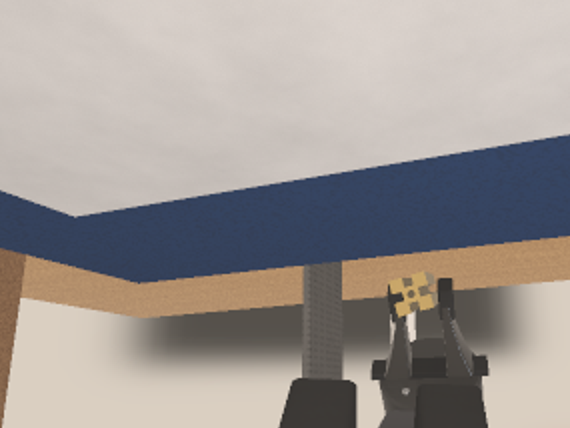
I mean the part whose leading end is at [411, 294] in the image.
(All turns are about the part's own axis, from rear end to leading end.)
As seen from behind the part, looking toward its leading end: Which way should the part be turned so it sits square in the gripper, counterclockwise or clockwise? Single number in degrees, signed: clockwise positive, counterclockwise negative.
-12
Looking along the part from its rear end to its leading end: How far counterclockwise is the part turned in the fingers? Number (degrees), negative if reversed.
-12
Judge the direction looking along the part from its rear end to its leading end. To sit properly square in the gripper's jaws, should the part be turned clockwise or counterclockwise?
Counterclockwise
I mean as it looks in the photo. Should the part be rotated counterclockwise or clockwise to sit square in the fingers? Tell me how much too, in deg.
12° clockwise
